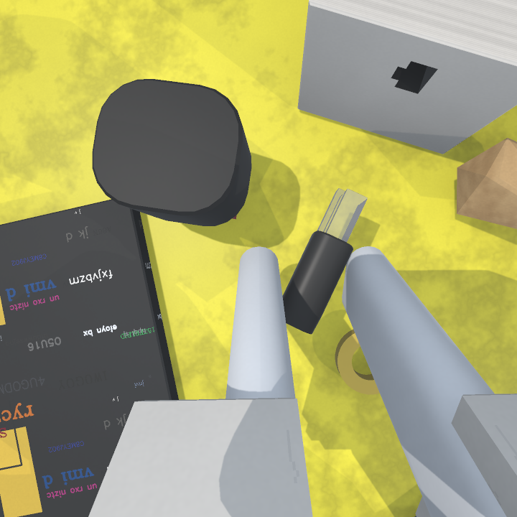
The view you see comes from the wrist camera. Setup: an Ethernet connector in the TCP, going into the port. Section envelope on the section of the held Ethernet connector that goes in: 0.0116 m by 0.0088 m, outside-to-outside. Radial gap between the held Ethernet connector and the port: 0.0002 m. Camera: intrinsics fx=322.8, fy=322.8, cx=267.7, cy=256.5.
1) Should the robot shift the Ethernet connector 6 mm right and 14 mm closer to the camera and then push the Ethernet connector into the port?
No. Tilt the Ethernet connector's tail end 7° right and 3° farther from the camera, pivoting on its tip. Then make that move, and push it straight in.
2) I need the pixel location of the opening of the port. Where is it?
[414, 78]
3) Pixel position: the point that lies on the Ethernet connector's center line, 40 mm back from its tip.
[298, 312]
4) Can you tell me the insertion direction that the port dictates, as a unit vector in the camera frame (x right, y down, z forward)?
[0.32, -0.95, 0.00]
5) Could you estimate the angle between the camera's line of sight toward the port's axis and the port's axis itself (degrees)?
57°
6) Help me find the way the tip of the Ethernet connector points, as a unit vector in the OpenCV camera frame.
[0.43, -0.90, 0.02]
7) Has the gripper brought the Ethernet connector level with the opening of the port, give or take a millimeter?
no
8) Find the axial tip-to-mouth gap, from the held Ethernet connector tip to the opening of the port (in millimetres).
32 mm
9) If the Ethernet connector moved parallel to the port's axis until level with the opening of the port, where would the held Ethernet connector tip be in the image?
[385, 101]
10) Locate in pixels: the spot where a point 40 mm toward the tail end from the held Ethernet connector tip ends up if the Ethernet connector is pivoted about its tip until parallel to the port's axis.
[312, 317]
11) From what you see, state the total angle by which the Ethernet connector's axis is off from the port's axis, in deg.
7°
